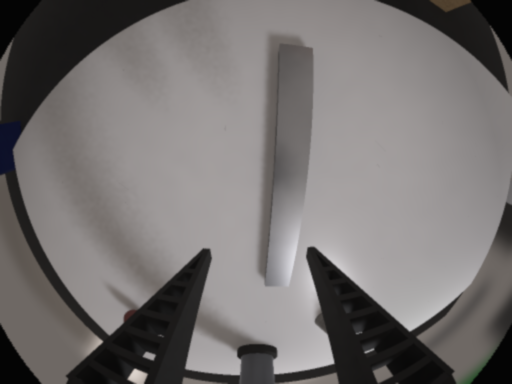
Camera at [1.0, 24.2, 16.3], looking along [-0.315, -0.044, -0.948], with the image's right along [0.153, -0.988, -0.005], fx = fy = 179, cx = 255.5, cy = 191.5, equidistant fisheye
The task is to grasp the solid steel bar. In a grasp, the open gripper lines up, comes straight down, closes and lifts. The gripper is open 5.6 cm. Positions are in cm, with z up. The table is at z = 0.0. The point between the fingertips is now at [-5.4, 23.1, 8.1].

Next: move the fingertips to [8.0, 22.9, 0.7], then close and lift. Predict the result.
It swings in the fingers, since they grip too far from its center of mass.

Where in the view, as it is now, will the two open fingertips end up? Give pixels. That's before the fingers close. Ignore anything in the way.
[251, 62] and [314, 65]

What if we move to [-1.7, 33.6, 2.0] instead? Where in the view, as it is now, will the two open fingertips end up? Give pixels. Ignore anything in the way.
[127, 158] and [176, 152]

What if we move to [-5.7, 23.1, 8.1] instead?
[210, 258] and [304, 256]

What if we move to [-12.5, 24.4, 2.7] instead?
[208, 271] and [261, 272]

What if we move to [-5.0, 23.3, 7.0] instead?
[211, 236] and [300, 235]

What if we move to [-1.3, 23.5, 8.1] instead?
[206, 186] and [320, 184]

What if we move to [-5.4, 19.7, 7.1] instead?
[266, 251] and [346, 245]

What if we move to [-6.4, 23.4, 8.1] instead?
[204, 264] and [296, 264]

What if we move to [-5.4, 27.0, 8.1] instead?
[152, 240] and [240, 245]
